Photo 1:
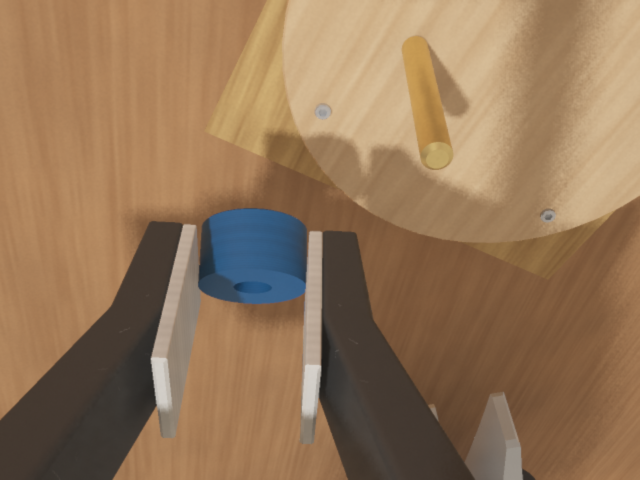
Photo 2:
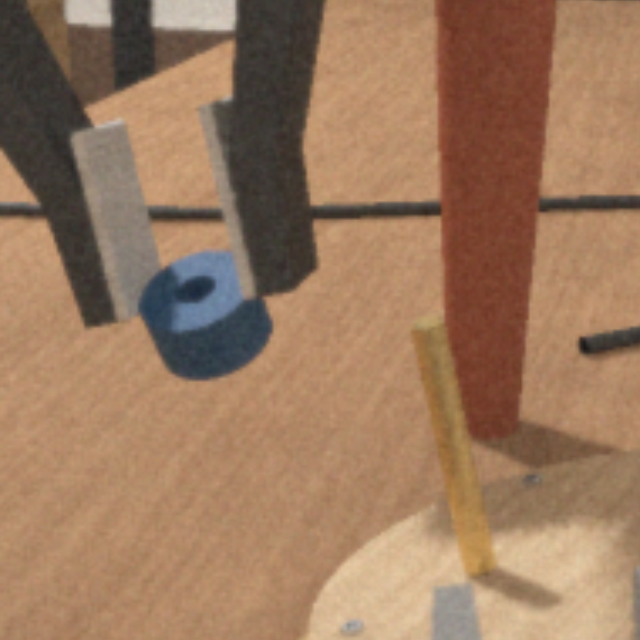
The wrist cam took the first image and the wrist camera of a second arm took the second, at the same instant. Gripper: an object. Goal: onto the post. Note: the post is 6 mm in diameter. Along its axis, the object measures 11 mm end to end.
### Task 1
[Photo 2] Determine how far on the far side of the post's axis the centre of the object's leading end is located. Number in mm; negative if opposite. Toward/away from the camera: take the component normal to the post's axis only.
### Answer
-4.4
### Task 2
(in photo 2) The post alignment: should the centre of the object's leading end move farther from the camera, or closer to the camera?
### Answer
farther
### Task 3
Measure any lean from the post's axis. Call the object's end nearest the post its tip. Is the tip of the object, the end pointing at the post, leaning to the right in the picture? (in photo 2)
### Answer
Yes
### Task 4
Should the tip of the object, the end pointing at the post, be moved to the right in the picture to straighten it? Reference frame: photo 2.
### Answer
No
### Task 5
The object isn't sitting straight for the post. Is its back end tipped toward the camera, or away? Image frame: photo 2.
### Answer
Toward
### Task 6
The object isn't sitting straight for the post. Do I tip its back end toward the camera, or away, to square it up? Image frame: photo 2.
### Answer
Away
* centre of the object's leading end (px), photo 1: [254, 229]
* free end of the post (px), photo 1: [437, 159]
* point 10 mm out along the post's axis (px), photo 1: [444, 191]
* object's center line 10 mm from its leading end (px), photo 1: [252, 280]
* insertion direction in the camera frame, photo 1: [0.00, -0.64, 0.77]
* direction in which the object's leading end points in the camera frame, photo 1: [0.00, -0.93, 0.37]
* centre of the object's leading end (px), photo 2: [217, 340]
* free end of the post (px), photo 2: [425, 318]
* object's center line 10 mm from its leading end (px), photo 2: [198, 295]
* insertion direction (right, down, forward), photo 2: [0.22, 0.96, 0.16]
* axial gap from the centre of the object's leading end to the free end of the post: 5.6 mm
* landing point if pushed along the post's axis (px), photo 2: [225, 371]
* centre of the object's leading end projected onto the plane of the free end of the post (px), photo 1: [256, 211]
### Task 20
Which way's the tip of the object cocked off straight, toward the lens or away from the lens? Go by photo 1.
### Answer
Toward
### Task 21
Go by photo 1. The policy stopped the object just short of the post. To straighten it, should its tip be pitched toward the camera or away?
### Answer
Its tip should be pitched away from the camera.
